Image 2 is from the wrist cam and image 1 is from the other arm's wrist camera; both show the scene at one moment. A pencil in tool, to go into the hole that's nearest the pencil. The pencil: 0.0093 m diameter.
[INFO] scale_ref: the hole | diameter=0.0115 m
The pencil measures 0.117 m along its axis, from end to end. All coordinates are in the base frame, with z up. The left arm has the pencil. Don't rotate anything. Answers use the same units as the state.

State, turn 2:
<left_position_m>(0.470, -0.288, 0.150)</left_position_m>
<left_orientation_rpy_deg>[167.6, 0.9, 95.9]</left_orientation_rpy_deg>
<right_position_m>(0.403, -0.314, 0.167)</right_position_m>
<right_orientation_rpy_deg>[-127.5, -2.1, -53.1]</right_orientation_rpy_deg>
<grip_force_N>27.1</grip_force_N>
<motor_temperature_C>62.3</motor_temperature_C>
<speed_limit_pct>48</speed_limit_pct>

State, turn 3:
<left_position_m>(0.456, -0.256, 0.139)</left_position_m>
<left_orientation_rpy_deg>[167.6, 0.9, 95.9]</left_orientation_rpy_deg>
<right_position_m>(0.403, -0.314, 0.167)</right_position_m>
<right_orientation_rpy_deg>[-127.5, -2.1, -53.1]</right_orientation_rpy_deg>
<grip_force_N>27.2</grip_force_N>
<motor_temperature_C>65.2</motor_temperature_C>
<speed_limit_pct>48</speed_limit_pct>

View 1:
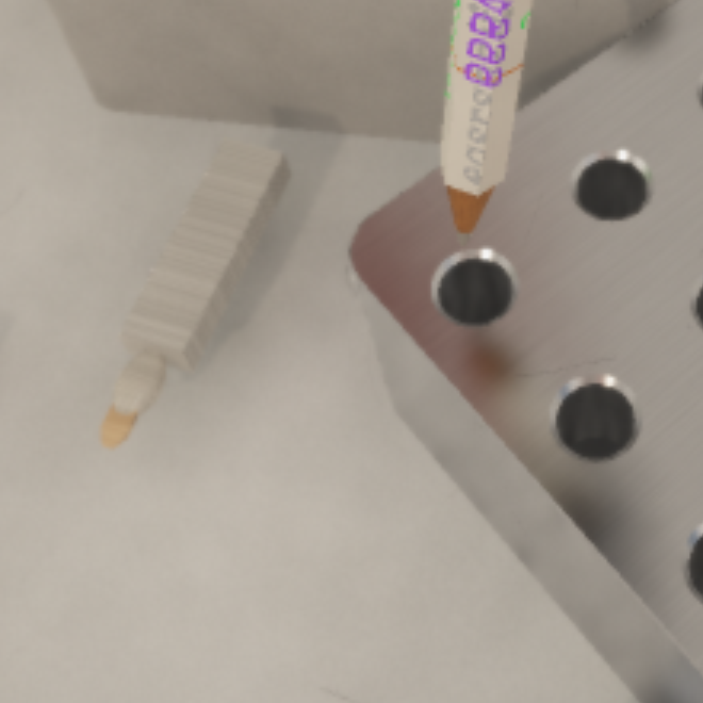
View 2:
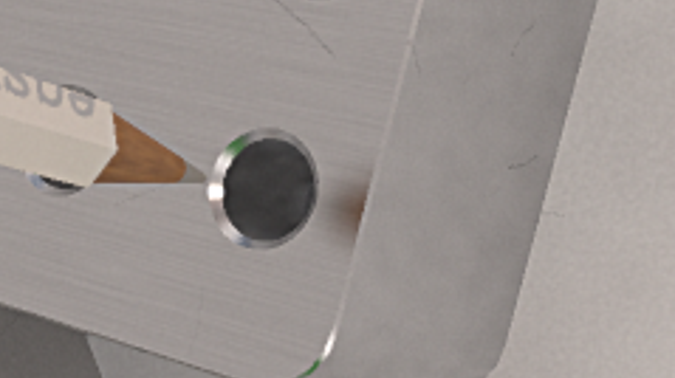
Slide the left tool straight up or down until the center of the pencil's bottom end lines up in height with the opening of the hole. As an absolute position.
(0.456, -0.256, 0.125)
